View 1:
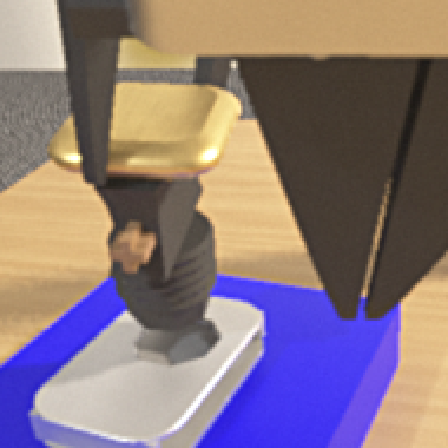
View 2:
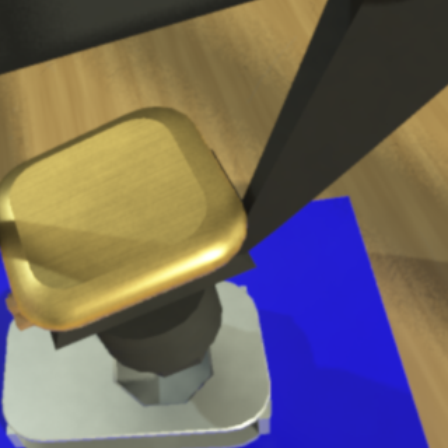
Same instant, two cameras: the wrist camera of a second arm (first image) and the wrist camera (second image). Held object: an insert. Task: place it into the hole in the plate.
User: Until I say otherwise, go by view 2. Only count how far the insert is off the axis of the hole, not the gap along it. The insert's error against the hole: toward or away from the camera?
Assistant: Away
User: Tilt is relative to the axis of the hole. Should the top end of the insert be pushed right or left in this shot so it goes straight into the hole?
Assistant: Right.
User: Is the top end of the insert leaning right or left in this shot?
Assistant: Left.
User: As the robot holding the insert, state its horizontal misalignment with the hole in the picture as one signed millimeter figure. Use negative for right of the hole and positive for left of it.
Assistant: -3.8 mm
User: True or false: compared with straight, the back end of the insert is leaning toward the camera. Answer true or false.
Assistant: true
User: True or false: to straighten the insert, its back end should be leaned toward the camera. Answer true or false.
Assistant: false
